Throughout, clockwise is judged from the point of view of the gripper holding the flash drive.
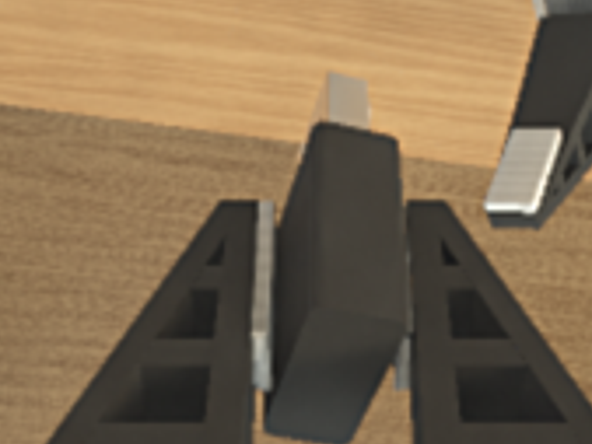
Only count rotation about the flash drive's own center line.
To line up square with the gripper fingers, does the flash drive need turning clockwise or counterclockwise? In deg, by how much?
16° counterclockwise
